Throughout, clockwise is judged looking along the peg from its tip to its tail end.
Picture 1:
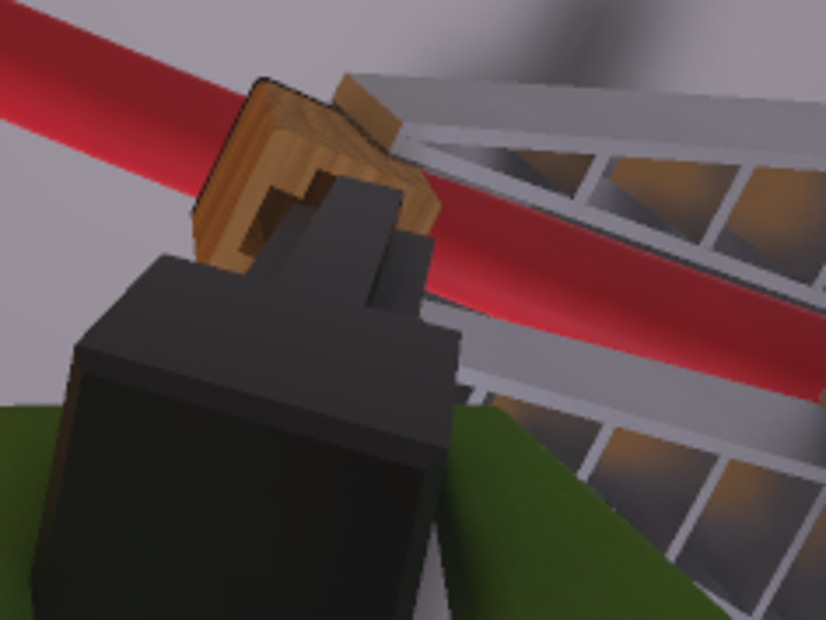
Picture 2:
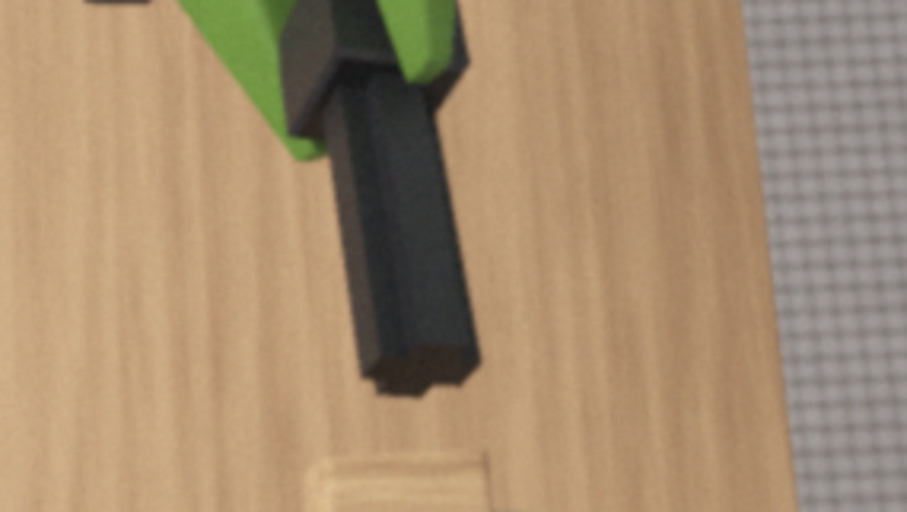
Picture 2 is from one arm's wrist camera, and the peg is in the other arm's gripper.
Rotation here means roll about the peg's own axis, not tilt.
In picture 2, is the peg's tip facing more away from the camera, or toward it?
toward

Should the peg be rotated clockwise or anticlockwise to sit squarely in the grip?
clockwise

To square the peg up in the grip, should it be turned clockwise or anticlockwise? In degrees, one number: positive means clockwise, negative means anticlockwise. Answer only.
11

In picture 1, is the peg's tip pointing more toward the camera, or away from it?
away
